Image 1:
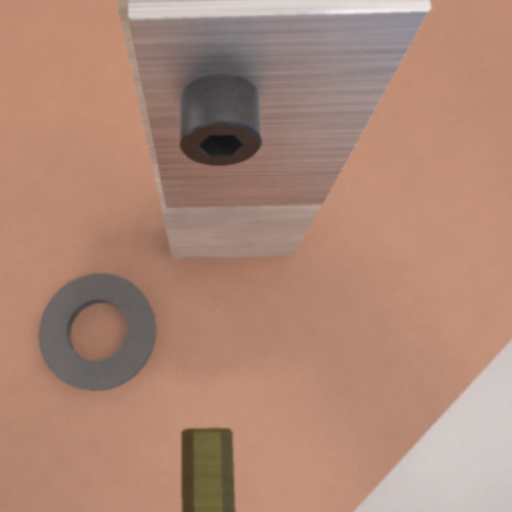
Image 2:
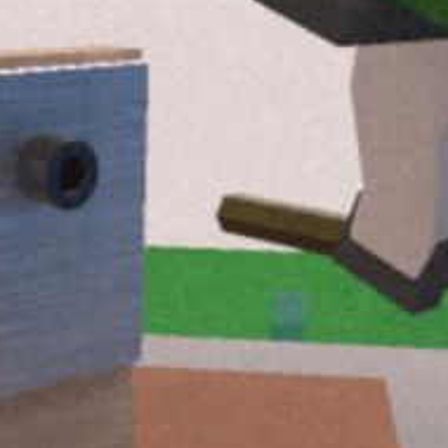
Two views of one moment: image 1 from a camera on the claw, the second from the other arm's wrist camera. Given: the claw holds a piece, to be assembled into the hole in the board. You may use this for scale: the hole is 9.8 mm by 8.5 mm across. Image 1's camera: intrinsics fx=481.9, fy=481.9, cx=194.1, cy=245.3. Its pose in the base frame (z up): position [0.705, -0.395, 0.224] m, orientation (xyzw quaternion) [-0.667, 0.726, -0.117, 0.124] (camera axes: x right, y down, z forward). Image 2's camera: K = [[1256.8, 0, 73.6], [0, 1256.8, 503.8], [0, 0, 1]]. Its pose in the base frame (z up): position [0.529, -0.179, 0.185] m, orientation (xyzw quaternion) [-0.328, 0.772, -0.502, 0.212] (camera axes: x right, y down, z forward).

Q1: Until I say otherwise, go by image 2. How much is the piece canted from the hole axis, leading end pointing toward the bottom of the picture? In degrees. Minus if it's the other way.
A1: 0
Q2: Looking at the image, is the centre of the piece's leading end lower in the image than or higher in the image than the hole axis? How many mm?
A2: 1 mm lower
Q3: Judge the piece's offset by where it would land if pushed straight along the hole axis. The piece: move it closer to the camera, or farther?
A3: Farther
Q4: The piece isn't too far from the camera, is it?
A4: No, it isn't.
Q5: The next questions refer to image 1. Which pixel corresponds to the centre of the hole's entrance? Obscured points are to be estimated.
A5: [220, 146]
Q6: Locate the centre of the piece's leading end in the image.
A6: [206, 428]
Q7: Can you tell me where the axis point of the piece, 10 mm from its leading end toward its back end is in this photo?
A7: [208, 490]
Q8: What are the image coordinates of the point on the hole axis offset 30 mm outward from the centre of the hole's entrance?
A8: [225, 279]
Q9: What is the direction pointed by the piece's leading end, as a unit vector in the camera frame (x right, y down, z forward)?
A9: [-0.01, -0.94, 0.33]
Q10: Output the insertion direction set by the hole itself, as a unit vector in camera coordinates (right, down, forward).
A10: [-0.01, -0.94, 0.34]
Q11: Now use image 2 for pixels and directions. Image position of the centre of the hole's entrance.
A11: [73, 175]
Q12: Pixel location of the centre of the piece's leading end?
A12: [228, 212]
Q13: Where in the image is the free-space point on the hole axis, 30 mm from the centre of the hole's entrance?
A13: [155, 191]
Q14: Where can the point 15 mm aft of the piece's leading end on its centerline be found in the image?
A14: [280, 223]
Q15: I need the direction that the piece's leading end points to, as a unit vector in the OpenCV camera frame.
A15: [-0.64, -0.32, 0.70]
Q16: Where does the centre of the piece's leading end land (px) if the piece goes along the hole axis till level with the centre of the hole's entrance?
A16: [60, 177]
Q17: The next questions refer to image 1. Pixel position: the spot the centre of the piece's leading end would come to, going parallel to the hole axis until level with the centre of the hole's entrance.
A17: [201, 147]
